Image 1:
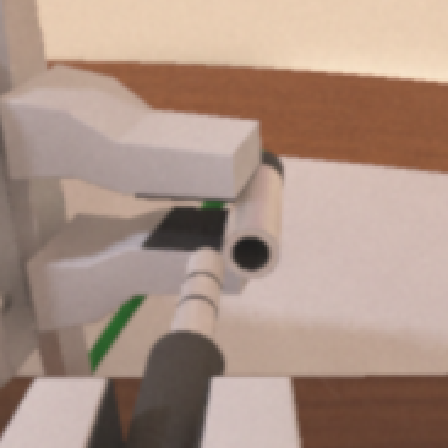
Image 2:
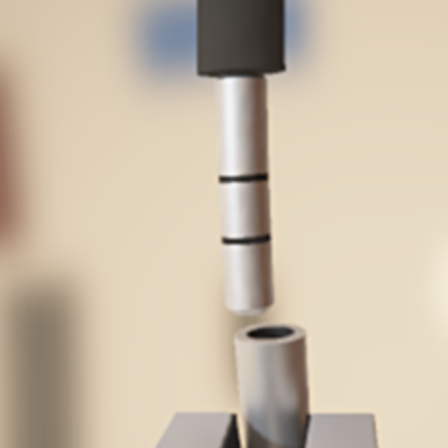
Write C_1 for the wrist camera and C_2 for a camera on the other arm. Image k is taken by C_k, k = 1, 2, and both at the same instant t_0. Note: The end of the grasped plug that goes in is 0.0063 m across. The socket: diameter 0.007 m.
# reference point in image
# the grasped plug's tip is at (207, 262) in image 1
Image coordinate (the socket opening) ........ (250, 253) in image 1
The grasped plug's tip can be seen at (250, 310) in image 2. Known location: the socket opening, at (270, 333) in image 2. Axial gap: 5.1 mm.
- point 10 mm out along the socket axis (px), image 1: (247, 281)
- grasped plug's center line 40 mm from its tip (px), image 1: (177, 407)
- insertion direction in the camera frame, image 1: [-0.01, -0.52, 0.85]
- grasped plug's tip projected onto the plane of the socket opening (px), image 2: (253, 348)
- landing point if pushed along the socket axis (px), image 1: (210, 249)
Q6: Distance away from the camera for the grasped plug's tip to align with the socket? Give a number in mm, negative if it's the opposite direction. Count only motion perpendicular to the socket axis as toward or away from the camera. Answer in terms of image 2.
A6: 6.6
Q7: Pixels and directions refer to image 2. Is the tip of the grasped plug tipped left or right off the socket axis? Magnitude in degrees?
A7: 0°
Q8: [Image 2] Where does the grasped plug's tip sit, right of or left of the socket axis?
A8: left
